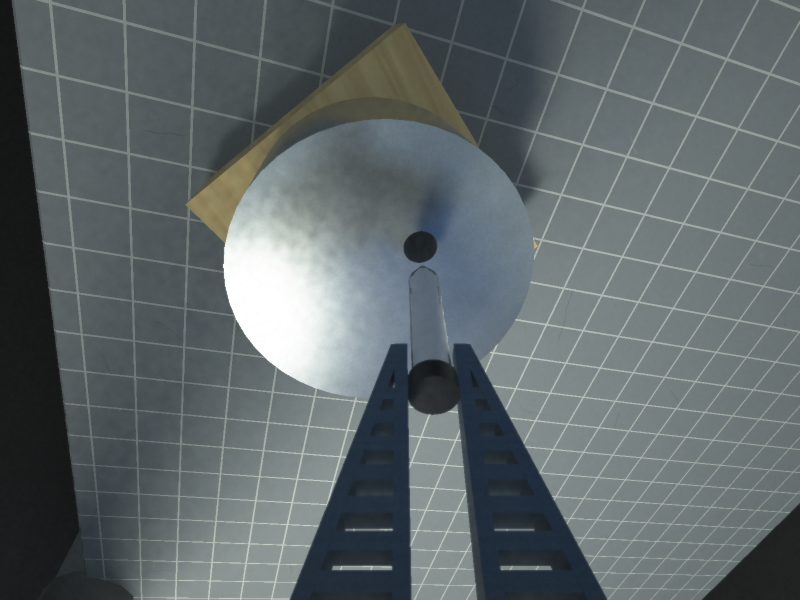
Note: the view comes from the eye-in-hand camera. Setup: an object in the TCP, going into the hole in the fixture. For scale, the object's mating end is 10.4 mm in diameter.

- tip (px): [422, 268]
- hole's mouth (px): [420, 247]
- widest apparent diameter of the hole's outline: 34 px
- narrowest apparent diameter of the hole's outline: 31 px
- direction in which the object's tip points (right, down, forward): [0.00, -0.52, 0.85]
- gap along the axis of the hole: 6.3 mm
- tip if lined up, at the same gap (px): [423, 254]
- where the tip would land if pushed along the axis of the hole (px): [419, 260]
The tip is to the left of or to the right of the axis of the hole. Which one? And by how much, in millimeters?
left, 1.9 mm
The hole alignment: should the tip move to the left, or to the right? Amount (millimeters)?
right, 1.9 mm
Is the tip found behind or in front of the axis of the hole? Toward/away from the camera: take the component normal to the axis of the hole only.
behind
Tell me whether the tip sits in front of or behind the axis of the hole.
behind
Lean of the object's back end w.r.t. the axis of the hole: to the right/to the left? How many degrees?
left, 7°
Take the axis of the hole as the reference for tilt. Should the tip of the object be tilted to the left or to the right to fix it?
The tip should be tilted to the left.
